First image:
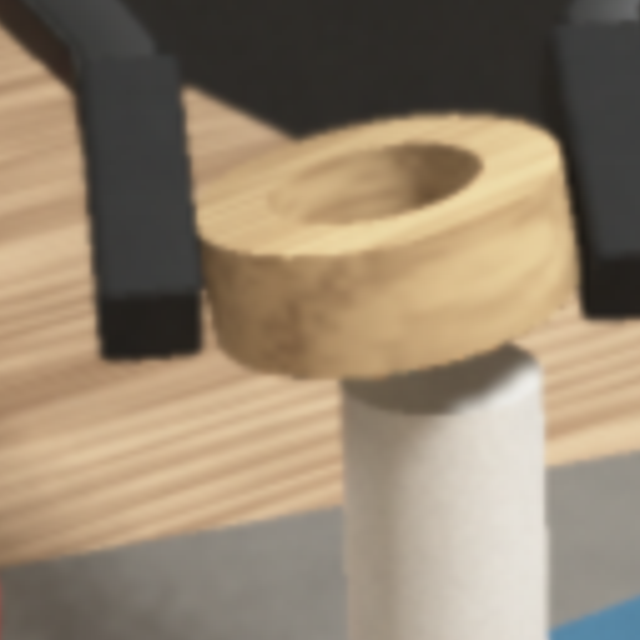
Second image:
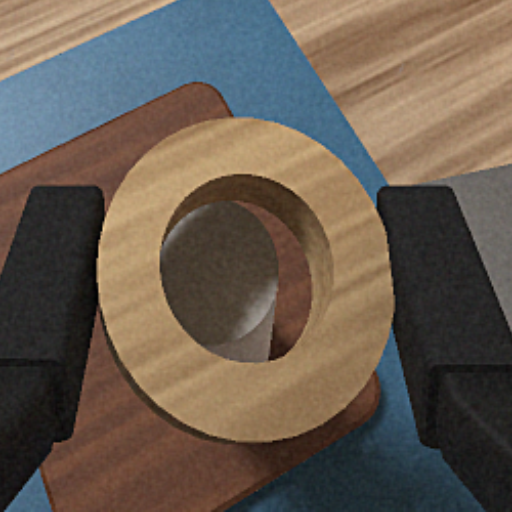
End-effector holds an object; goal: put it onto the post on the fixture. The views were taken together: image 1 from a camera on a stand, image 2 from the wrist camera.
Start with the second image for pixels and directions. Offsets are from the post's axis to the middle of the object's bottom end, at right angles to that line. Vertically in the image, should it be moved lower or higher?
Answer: Higher

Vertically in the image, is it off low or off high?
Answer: Low

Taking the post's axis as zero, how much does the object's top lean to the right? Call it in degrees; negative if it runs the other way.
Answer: 8

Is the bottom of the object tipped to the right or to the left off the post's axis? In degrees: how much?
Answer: Left, 8°
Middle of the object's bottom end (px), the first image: (397, 303)
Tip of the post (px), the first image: (440, 372)
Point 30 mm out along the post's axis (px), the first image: (431, 75)
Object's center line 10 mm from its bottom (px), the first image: (379, 206)
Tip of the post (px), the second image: (209, 267)
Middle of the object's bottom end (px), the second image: (233, 282)
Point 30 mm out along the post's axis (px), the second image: (199, 199)
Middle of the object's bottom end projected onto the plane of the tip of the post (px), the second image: (234, 293)
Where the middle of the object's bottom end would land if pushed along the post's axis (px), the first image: (399, 362)
